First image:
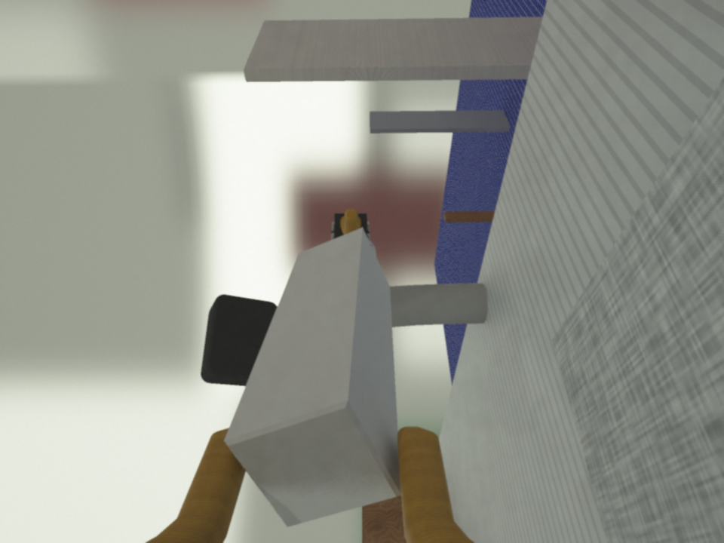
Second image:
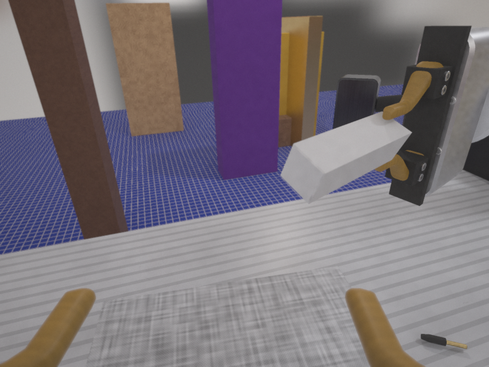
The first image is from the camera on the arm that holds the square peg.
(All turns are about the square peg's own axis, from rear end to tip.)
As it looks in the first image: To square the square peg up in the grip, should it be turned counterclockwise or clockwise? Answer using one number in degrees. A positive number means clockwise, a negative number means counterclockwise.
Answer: 23
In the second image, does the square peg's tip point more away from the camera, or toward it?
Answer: toward
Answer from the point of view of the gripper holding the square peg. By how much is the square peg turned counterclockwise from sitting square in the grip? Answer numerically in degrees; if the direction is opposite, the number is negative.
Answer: 23
